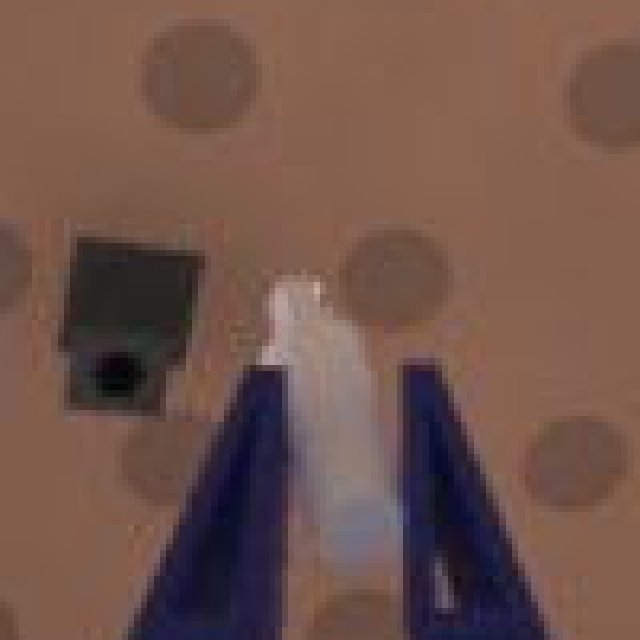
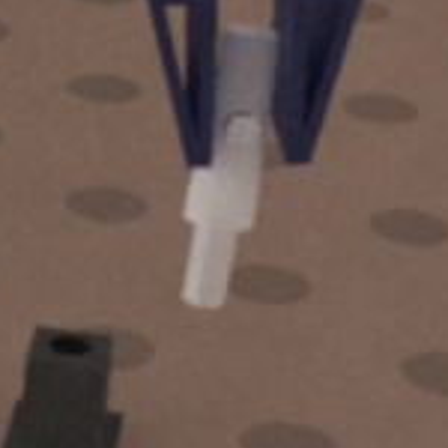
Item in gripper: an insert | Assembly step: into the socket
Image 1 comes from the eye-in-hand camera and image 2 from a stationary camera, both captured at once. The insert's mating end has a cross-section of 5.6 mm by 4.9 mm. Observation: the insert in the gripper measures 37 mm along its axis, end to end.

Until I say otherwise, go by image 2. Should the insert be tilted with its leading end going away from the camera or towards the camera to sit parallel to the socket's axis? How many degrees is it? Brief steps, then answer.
If it were straight, the insert would be seen about 63° from end-on
It's seen about 70° from end-on
Its back end leans 70 - 63 = 7° away from the camera, so its leading end points towards the camera
So: 7° away
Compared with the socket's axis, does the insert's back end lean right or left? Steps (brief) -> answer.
Leading end at (203, 301)
30 mm back along its center line: (243, 86)
If it were straight, that would be at (223, 92)
The difference has a component of 20.5 px right
At about 7.83 px/mm, that's 20.5 / 7.83 = 2.6 mm
Its back end leans asin(2.6 / 30) = 5° that way, so its leading end points left
So: Right
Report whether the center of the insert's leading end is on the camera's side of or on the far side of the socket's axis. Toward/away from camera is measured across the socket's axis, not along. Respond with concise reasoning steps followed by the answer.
Image 2: leading end at (203, 301), socket at (70, 345)
Image 1: leading end at (296, 299), socket at (119, 375)
Let g be the gap along the axis, d the offset away from image 2's camera, and s the offset to the right in image 2
s ≈ 16.7 mm
In image 2 it looks 7.5 mm out along the axis: 0.88 g + 0.47 d - 0.01 s = 7.5
In image 1 it looks -8.6 mm out along the axis: 0.57 g - 0.82 d - 0.03 s = -8.6
Solving: g = 2.5 mm, d = 11.6 mm
So: Far side
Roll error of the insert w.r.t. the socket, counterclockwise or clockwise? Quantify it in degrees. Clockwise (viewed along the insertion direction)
Unclear from this view: probably between 4° counterclockwise and 35° counterclockwise. A closer look or another angle would help.
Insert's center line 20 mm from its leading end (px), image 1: (327, 405)
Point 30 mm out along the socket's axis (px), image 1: (83, 601)
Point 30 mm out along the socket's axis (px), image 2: (86, 133)
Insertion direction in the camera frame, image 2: [-0.04, 0.94, 0.34]
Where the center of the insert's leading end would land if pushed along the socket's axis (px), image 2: (201, 318)
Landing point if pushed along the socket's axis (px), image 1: (295, 285)
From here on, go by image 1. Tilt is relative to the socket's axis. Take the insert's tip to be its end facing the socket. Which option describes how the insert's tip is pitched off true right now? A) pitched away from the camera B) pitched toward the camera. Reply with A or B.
A
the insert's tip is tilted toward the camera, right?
no
